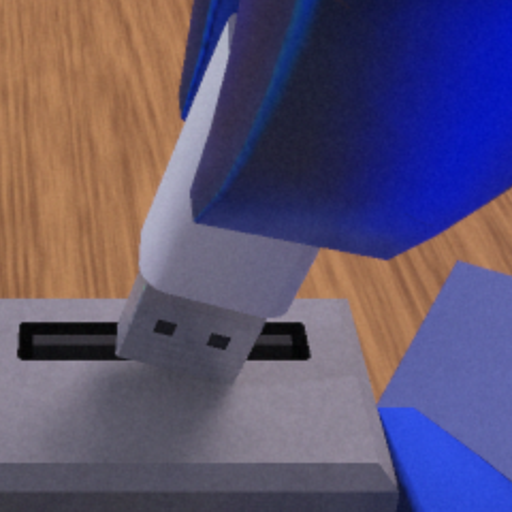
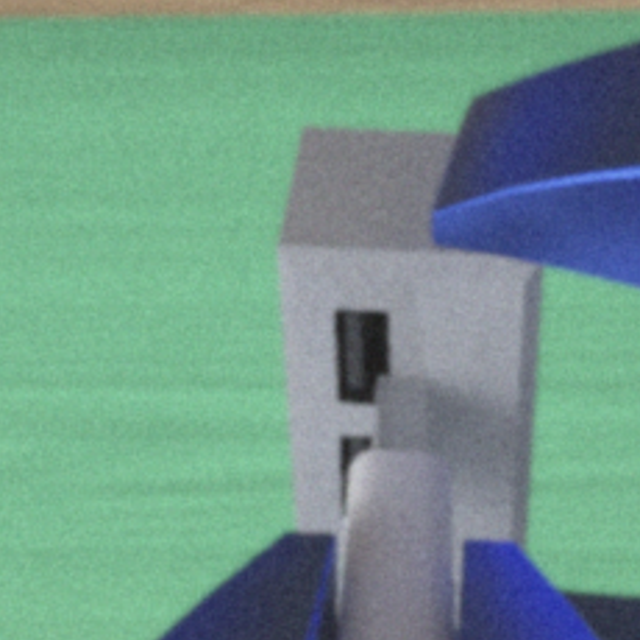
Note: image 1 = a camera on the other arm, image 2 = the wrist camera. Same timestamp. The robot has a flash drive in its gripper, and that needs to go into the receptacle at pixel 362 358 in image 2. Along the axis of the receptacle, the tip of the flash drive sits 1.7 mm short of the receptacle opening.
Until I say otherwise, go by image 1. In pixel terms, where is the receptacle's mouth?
[246, 340]
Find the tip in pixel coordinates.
[174, 353]
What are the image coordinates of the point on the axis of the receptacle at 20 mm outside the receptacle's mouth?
[259, 186]
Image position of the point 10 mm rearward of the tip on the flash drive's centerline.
[205, 286]
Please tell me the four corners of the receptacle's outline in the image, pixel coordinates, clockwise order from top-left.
[182, 321], [303, 321], [312, 360], [186, 360]
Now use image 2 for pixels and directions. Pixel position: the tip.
[397, 430]
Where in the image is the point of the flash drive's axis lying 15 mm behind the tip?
[395, 542]
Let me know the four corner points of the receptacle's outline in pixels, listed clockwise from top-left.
[333, 308], [389, 311], [391, 406], [337, 403]
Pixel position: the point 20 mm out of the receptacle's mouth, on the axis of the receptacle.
[336, 552]
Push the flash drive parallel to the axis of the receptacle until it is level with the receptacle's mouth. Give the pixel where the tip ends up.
[399, 415]
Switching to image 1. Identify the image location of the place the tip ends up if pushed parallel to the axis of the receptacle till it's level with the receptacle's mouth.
[174, 366]
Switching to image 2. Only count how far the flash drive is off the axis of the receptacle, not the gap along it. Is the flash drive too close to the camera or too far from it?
Too far
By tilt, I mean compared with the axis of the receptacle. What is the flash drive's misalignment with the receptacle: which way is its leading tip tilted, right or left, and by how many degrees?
Left, 2.7 degrees
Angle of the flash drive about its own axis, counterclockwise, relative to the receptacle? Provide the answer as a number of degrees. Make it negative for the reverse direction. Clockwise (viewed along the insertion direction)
-4.6
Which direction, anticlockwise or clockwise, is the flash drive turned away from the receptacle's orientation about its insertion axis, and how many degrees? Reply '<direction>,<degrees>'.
clockwise,4.6
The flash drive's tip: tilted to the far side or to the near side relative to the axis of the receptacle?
far side
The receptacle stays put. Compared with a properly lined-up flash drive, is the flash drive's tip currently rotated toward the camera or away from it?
The tip is rotated 15.1° away from the camera.
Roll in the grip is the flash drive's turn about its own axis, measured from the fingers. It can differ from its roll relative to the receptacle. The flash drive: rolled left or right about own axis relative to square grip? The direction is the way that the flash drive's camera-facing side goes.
right
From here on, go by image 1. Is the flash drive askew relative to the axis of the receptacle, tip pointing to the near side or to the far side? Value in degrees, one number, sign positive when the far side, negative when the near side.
+2.0
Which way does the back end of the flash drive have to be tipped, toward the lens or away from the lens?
Away from the lens
